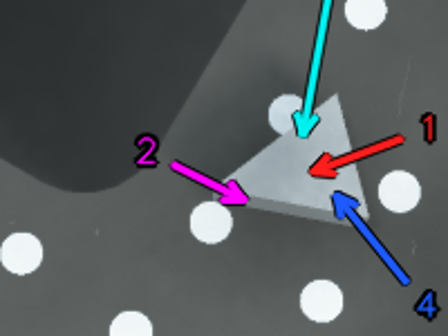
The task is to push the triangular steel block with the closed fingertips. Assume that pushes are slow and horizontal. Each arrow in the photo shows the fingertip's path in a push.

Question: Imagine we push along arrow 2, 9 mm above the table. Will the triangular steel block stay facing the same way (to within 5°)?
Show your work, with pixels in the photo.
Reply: The push goes from (174, 165) to (243, 199).
In the photo, it goes mostly right.
The center of mass is at (303, 172).
The push's line passes below the center of mass.
Pushing right, below the center of mass, turns it counterclockwise.
Answer: No.
